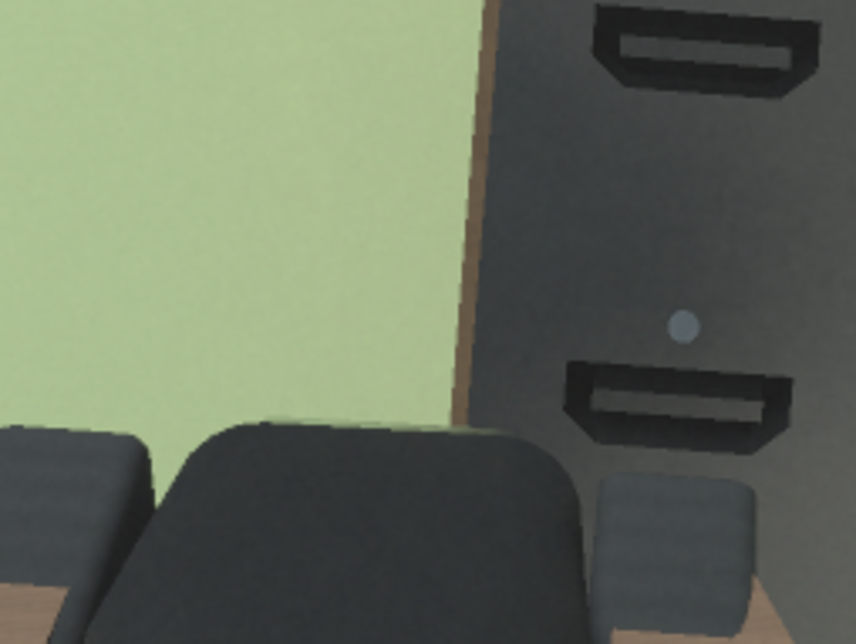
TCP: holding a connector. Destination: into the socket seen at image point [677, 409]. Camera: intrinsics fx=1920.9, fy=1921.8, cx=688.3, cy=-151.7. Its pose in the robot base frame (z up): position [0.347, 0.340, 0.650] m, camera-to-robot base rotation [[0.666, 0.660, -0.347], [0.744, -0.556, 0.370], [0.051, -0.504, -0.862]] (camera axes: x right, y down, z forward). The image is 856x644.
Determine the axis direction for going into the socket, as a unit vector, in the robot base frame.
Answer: [-0.35, 0.36, -0.86]
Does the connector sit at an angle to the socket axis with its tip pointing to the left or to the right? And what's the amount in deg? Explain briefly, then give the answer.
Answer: Tip at (390, 462)
20 mm back along its center line: (356, 603)
If it were straight, that would be at (327, 603)
The difference has a component of 28.4 px to the right
At about 22.25 px/mm, that's 28.4 / 22.25 = 1.3 mm
Its rear end leans asin(1.3 / 20) = 4° that way, so its tip points to the left
=> left, 4°
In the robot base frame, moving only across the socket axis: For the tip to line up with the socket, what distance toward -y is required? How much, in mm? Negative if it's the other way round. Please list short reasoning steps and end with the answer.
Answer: Move to the right ≈ 16.2 mm, along [0.78, 0.62, -0.06]
Move away from the viewer ≈ -0.8 mm, along [0.52, -0.70, -0.50]
y: 16.2 × 0.62 + -0.8 × -0.7 = 10.6 mm
=> -10.6
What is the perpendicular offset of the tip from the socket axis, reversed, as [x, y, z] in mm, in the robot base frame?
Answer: [12.2, 10.6, -0.6]
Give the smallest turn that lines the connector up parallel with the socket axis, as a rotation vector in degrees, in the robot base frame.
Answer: [2, -2, -2]
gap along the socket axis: 18.5 mm
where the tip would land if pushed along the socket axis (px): (431, 372)
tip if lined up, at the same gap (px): (679, 505)
